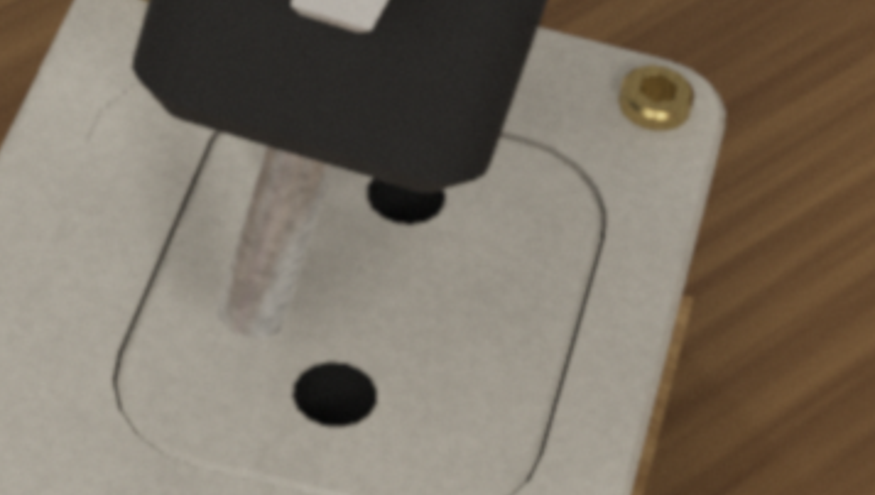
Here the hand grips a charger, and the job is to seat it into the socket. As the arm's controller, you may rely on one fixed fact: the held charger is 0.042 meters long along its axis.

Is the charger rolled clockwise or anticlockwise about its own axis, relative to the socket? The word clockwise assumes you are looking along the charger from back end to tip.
anticlockwise
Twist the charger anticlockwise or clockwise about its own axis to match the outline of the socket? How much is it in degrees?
4 degrees clockwise
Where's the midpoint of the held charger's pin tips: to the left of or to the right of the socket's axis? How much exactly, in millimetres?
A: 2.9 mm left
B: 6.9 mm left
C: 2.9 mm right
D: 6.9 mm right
B
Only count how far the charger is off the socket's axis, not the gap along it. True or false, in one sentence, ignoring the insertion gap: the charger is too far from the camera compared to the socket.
False, it is not too far from the camera.
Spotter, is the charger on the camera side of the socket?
Yes
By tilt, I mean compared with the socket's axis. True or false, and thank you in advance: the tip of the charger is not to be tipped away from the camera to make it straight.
False
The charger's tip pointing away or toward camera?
toward
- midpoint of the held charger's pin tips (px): (273, 246)
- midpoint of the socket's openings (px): (371, 291)
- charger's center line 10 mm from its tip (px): (311, 125)
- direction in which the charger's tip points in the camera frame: [-0.36, 0.82, 0.45]
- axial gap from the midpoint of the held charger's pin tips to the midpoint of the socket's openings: 4.9 mm
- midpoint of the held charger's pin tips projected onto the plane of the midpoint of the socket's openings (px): (268, 293)
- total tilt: 18 degrees
